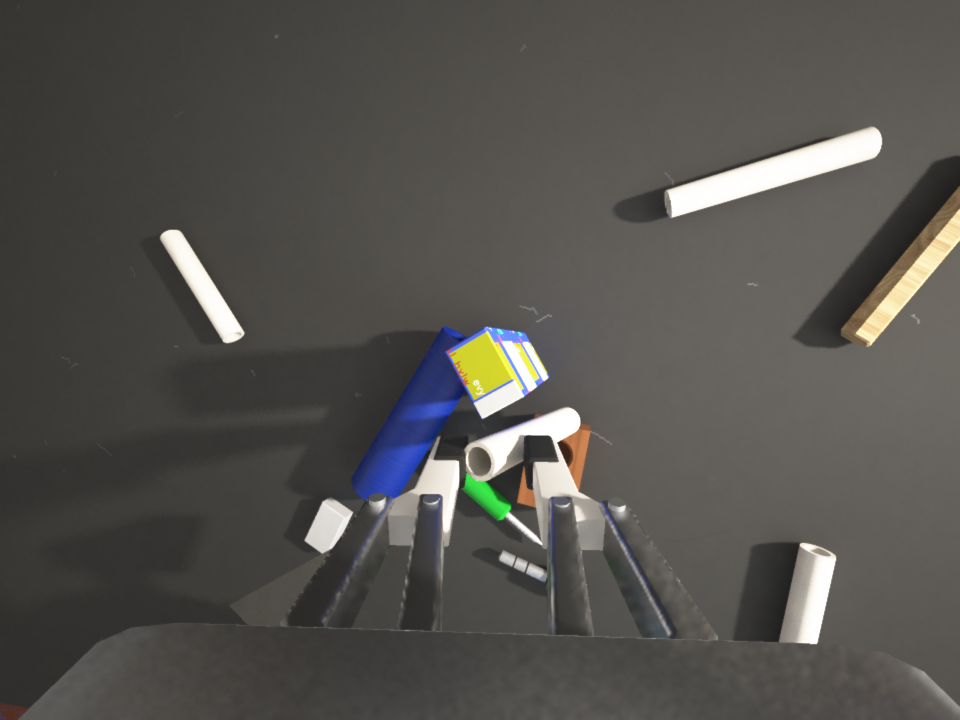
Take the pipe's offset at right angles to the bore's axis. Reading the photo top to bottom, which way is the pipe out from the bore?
Toward the top

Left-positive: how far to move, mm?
5.9 mm

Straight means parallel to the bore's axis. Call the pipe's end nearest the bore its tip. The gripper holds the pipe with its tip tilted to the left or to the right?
The tip is tilted to the right.

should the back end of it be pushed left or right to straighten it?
right
